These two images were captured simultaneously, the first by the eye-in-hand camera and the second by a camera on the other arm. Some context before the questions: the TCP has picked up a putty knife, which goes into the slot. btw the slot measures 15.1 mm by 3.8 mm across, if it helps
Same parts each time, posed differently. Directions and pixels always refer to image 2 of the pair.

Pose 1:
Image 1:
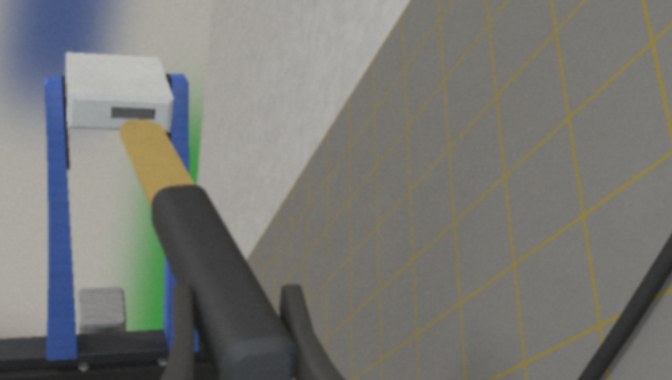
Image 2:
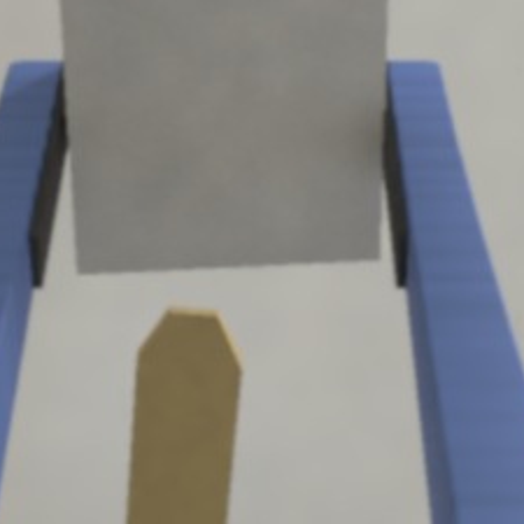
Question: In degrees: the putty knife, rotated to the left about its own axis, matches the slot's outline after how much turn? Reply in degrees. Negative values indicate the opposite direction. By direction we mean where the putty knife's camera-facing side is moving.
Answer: -5
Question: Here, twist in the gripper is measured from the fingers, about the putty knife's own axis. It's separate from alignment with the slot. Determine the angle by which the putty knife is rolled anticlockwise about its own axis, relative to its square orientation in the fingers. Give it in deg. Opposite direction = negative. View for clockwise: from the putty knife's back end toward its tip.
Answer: 0
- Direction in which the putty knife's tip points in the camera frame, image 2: [0.08, -0.91, -0.41]

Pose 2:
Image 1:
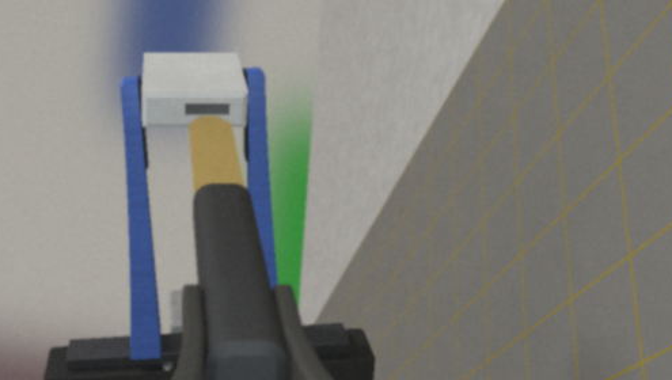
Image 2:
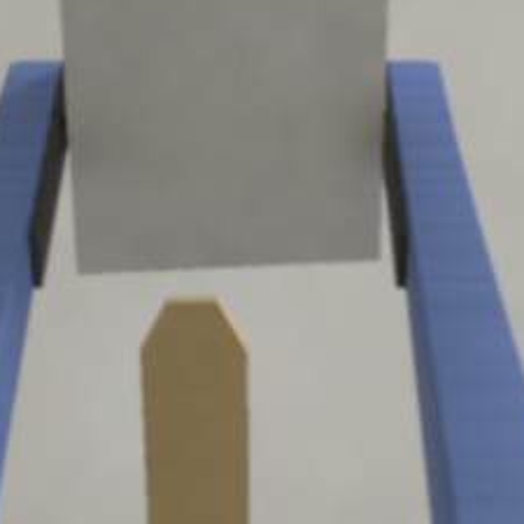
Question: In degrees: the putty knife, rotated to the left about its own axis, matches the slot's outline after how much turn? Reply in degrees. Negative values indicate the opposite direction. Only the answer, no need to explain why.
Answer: 0
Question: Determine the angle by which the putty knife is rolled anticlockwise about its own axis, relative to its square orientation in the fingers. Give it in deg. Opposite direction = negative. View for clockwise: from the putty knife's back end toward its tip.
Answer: 0
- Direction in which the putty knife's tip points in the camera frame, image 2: [0.00, -0.92, -0.40]

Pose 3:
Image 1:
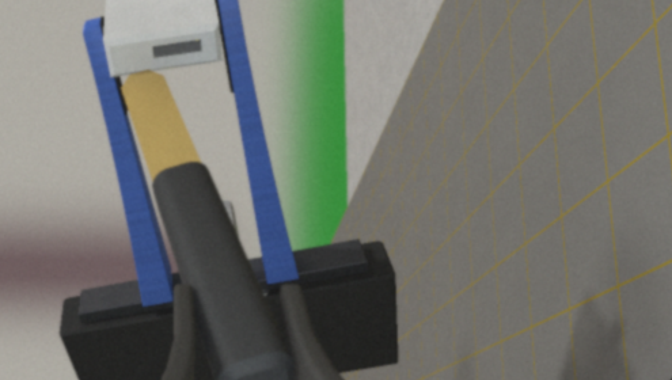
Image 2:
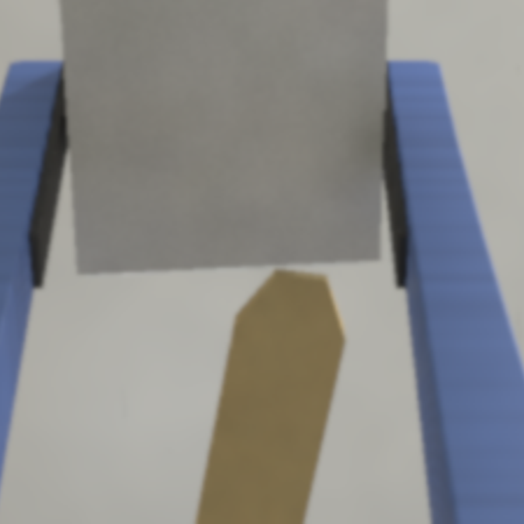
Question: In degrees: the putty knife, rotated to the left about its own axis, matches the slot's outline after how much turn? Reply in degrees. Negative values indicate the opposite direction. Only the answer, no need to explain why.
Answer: -3
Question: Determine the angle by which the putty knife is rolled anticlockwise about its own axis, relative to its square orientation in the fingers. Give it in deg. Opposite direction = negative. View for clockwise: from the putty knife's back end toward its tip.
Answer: 12
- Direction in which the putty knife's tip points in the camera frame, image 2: [0.16, -0.91, -0.38]
